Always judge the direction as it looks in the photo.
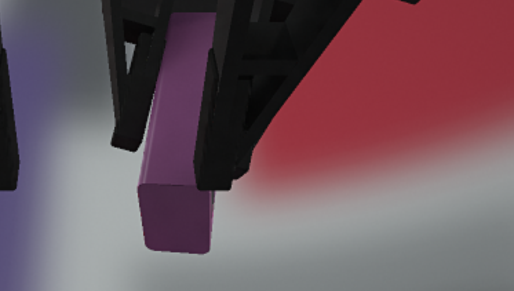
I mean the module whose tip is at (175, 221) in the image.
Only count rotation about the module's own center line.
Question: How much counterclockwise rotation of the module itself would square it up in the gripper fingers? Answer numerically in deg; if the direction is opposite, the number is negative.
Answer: -19

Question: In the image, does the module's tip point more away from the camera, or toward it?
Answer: toward

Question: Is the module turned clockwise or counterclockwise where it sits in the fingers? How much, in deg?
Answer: 19 degrees counterclockwise
